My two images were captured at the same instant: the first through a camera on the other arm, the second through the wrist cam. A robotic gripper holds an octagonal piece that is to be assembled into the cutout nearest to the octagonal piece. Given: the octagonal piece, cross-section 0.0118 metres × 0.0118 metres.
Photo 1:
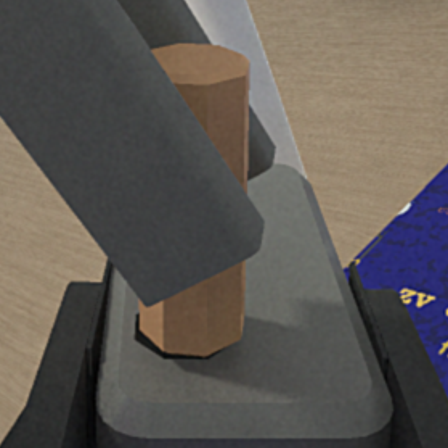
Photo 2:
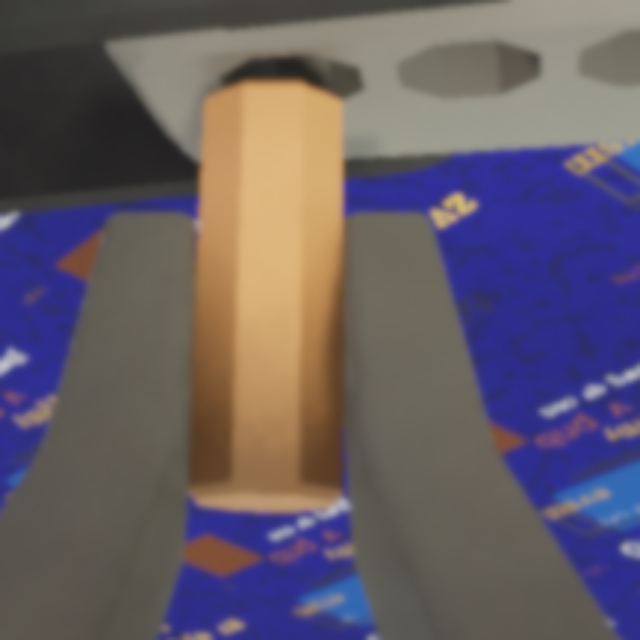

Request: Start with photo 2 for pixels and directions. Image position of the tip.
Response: (273, 102)
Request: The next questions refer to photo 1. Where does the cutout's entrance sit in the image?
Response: (185, 327)
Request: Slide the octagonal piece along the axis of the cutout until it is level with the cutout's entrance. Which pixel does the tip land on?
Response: (192, 336)
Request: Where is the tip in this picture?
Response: (193, 327)
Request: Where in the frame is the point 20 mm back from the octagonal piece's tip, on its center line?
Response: (192, 173)
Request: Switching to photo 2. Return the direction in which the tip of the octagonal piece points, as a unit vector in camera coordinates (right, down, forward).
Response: [0.02, -0.90, 0.43]
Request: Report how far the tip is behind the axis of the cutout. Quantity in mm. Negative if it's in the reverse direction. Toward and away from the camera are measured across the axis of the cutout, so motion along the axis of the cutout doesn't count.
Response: 1
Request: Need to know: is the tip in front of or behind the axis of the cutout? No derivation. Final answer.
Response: Behind
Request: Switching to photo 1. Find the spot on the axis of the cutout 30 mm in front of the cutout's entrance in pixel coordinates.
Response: (189, 93)
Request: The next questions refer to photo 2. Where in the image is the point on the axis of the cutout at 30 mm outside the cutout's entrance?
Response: (295, 438)
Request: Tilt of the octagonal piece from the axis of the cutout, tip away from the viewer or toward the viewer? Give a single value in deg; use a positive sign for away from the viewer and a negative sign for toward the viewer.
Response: 1
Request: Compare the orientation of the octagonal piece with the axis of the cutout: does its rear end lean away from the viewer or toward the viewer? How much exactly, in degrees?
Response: 1 degree toward
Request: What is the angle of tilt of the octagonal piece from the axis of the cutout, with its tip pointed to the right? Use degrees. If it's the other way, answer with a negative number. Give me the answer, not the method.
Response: 1
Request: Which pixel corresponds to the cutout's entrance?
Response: (292, 83)
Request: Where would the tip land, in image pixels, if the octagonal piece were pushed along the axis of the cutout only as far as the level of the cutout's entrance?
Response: (273, 88)
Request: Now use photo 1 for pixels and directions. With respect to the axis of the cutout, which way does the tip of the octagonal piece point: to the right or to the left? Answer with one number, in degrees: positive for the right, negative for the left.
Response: 1
